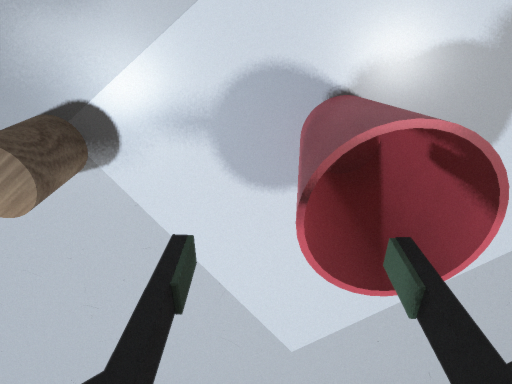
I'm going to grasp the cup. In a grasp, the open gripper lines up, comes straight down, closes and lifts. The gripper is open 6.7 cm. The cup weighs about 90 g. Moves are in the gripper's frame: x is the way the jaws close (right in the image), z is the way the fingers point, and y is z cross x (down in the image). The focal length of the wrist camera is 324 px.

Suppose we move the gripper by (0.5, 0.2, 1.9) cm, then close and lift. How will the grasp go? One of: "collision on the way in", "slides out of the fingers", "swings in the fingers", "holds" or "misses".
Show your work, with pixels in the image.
Open fingertips: (218, 225) and (382, 227)
Their height above the table: 12.0 cm
Way in: clear.
Between the pads: nothing. They close 0.7 cm short of it.
Answer: misses

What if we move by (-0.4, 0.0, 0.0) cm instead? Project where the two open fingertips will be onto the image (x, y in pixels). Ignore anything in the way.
(183, 248) and (372, 251)

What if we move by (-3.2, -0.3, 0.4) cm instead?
(108, 235) and (293, 238)

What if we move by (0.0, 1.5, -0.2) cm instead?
(197, 286) and (380, 288)

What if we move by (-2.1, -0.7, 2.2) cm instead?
(154, 200) and (319, 202)

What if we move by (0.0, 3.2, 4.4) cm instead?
(216, 246) and (346, 248)

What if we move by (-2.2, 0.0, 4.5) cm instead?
(167, 190) and (307, 191)

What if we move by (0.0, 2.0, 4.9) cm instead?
(216, 222) and (346, 224)
